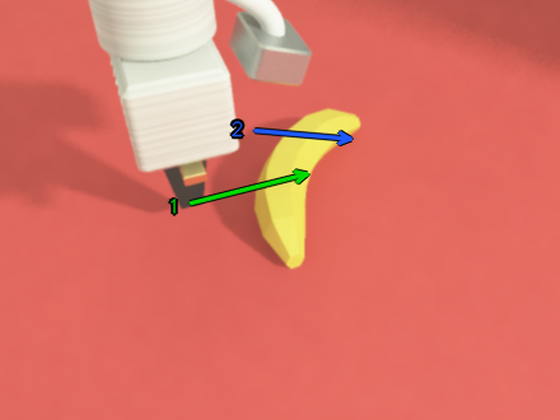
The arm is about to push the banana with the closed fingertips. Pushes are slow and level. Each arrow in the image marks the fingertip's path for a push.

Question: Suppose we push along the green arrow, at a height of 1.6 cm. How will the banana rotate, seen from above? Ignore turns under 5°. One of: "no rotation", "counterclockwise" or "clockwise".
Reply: counterclockwise
